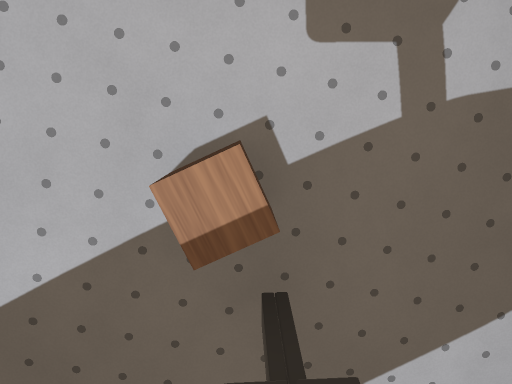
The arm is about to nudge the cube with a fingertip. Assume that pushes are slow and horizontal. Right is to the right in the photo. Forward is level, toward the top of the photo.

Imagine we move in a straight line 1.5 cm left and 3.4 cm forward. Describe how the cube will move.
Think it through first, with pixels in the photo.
The push goes from (274, 307) to (231, 217).
In the photo, it goes mostly up.
The center of mass is at (219, 198).
The push's line passes through the center of mass.
Pushing up, through the center of mass, slides it with almost no turn.
Answer: It slides along with almost no turn.

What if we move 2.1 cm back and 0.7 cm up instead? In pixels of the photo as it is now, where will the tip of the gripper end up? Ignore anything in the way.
(275, 371)

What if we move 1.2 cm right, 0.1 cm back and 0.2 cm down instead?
(305, 306)
